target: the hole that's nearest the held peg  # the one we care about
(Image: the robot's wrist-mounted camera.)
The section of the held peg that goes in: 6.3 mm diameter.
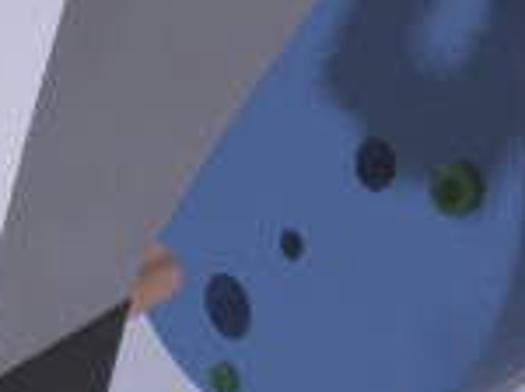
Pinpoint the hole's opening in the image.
(374, 164)
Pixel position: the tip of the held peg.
(167, 266)
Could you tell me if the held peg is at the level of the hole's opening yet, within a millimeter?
No
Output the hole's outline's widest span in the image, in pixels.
55
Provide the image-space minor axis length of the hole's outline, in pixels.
41
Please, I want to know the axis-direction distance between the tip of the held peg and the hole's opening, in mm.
33.5
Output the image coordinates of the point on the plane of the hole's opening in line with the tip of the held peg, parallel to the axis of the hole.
(389, 181)
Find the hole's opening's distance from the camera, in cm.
14.3 cm
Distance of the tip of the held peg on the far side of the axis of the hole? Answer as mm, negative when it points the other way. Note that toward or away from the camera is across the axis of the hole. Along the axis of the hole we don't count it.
-1.5
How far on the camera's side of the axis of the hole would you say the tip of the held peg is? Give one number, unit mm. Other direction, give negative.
1.5
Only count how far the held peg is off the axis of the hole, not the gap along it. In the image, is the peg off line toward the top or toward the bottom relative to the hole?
Toward the bottom
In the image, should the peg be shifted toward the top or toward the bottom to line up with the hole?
Toward the top
